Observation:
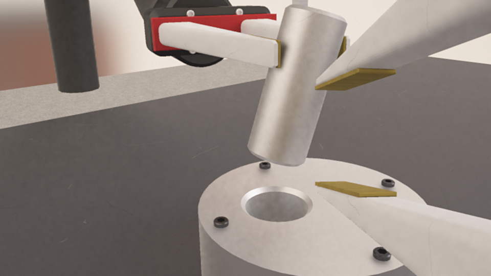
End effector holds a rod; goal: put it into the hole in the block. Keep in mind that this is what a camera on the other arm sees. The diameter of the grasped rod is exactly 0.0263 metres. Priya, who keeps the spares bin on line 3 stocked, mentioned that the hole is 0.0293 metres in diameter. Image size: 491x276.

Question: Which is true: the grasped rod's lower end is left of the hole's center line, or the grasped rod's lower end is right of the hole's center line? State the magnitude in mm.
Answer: left, 1.1 mm
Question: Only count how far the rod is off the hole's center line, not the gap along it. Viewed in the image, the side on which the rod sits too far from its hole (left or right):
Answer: Left
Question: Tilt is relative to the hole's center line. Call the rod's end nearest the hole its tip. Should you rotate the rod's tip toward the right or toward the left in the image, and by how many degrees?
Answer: Toward the right, 15°
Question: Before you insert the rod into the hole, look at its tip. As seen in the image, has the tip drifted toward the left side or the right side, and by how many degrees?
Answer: The left side, 15 degrees
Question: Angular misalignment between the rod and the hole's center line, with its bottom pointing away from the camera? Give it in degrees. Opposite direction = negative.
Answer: -8
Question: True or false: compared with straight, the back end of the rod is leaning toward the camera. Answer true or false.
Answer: false
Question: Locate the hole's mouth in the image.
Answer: [276, 202]
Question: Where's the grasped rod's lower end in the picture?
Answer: [275, 156]
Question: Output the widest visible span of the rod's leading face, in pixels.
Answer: 52 px
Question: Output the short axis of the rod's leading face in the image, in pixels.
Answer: 13 px
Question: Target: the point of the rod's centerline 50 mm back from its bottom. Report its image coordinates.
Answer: [307, 44]
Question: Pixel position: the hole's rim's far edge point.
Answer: [276, 187]
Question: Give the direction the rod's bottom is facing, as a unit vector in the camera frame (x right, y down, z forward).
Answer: [-0.26, 0.94, 0.22]
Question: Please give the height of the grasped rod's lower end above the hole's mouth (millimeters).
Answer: 23.4 mm
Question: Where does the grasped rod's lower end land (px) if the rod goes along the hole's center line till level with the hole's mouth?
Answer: [274, 203]
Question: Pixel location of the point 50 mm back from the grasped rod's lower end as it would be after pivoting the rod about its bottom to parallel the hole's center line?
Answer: [277, 41]
